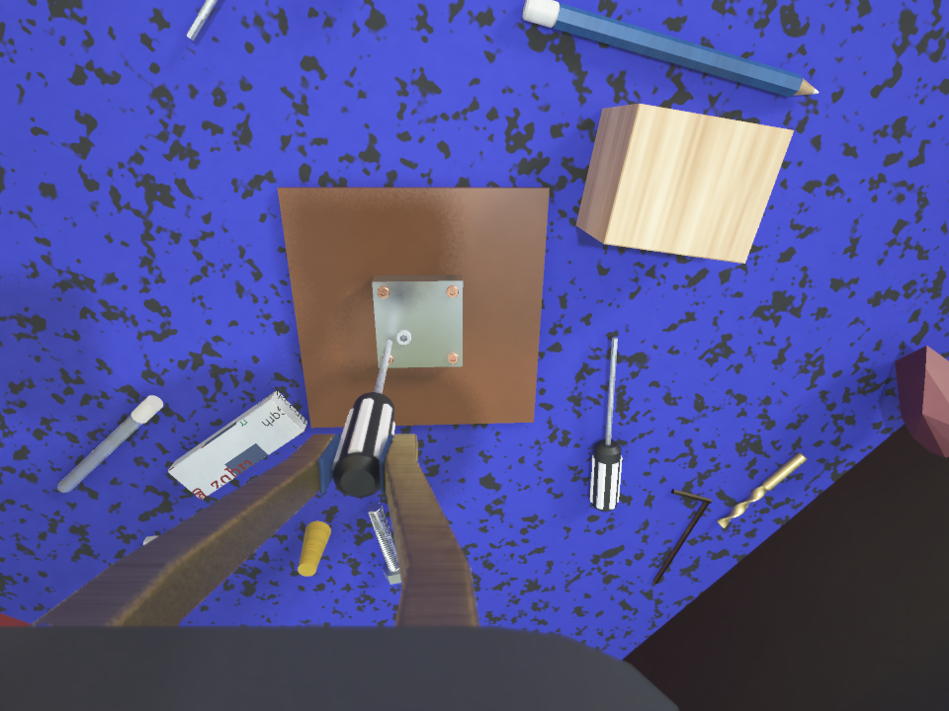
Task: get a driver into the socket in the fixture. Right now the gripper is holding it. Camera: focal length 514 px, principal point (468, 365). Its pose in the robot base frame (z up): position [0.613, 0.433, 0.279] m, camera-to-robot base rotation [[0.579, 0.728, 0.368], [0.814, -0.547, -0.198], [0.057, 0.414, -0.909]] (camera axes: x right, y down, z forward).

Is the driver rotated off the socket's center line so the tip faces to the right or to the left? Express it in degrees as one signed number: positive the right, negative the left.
0
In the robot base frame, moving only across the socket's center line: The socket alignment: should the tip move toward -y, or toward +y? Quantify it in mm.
+y, 7.3 mm
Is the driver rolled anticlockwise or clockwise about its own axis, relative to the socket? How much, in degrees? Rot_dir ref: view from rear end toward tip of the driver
Hard to tell from this view: somewhere between 22° clockwise and 17° anticlockwise. I'd look again from closer, or from another side.
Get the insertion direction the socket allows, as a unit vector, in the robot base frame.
[0.00, 0.00, -1.00]
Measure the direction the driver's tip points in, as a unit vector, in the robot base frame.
[0.00, 0.00, -1.00]
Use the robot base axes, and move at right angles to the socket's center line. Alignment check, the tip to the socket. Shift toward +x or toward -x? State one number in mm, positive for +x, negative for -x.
+2.9
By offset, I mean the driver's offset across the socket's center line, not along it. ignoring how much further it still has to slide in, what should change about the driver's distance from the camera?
make it closer
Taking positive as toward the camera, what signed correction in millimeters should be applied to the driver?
+3.6 mm
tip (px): (389, 342)
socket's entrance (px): (403, 338)
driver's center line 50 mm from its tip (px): (380, 383)
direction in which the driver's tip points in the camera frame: [-0.06, -0.41, 0.91]
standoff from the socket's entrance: 0.2 mm
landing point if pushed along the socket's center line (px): (389, 342)
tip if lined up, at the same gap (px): (403, 338)
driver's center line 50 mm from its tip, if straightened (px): (380, 383)
